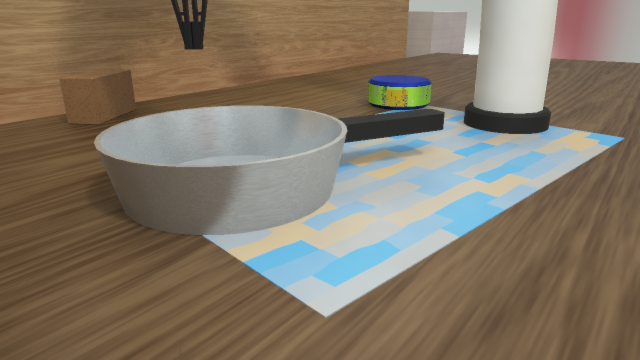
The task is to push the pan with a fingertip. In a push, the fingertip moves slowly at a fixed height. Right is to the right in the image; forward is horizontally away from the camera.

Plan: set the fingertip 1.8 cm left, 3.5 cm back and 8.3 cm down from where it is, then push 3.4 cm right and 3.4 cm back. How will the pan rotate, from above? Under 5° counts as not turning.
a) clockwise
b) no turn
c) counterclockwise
b
